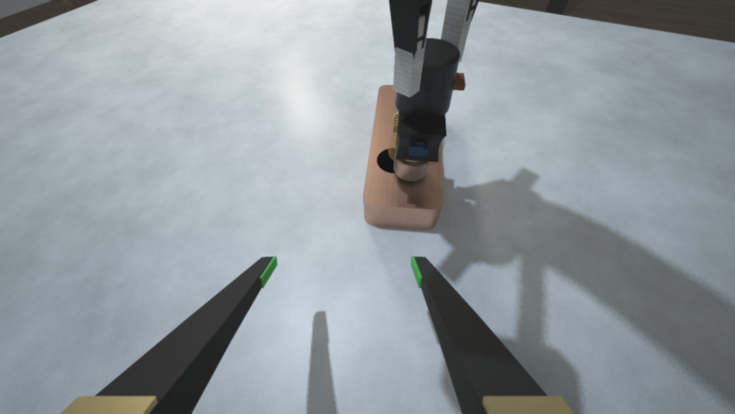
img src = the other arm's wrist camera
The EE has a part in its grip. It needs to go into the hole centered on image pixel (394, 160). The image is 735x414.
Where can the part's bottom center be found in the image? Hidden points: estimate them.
[410, 168]
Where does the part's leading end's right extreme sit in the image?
[426, 170]
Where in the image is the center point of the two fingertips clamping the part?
[428, 74]
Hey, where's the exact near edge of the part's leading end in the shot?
[409, 181]
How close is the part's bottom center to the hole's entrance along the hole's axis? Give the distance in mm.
2 mm
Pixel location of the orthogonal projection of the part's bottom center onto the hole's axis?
[394, 158]
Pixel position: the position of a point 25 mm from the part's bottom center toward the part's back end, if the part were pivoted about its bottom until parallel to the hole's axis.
[413, 144]
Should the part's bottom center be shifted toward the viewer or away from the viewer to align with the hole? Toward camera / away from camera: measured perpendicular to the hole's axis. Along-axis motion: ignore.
Away
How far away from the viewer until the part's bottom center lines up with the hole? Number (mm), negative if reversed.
10
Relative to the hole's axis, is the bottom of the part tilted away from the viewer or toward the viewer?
Away
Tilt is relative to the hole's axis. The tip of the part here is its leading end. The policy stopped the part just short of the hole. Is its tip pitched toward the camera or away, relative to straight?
Its tip is pitched away from the camera.
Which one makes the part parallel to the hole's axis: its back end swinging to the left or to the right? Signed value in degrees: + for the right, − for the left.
-1
